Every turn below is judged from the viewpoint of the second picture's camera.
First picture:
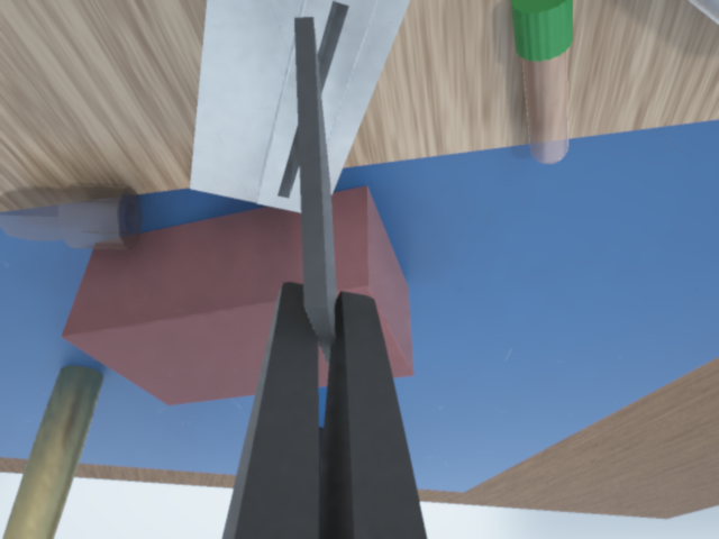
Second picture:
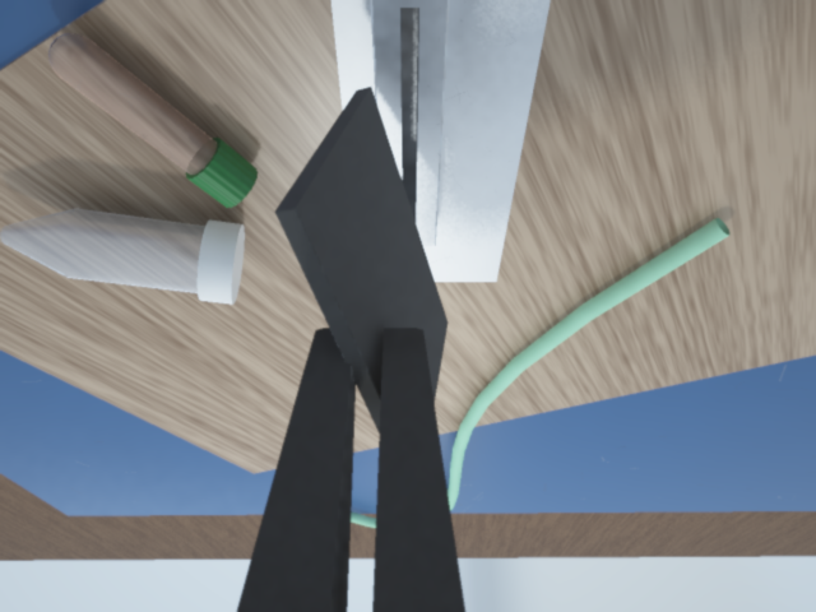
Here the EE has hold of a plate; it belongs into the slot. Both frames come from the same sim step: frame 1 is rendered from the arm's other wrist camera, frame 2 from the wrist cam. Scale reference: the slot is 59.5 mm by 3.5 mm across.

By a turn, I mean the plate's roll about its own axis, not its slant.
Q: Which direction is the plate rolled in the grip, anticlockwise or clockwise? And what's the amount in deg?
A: 17° anticlockwise
